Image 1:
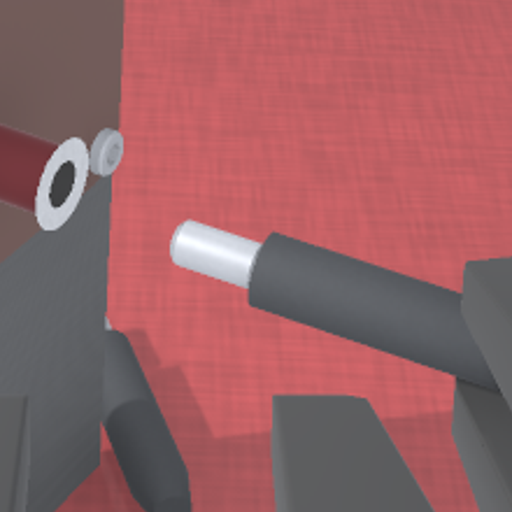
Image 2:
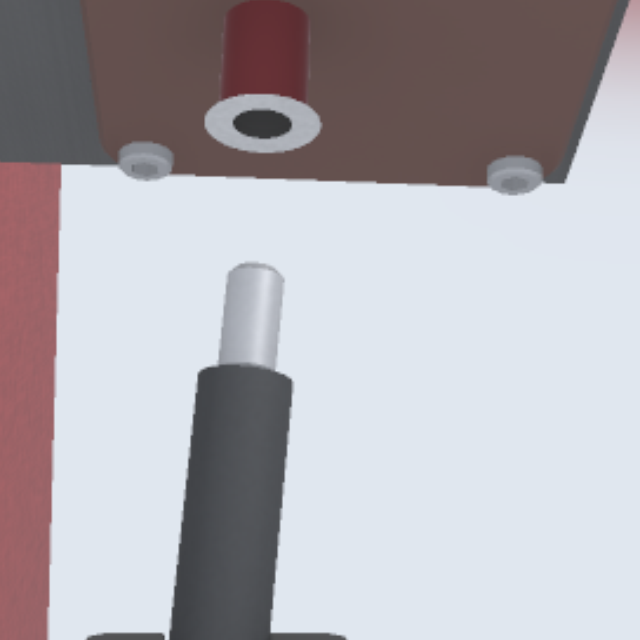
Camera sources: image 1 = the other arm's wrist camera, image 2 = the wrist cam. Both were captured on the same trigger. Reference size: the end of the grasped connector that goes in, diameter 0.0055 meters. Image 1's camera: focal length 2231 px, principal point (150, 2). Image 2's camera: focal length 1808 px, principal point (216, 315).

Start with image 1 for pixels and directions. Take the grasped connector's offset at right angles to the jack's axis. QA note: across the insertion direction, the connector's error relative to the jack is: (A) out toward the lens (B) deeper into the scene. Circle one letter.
A

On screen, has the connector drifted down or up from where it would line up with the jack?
Down

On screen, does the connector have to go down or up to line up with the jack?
Up

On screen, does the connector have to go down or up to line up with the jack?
Up

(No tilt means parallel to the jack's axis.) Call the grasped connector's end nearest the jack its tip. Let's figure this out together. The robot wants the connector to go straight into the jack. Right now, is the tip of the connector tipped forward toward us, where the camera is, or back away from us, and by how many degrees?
Forward toward us, 7 degrees.

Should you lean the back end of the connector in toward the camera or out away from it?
toward
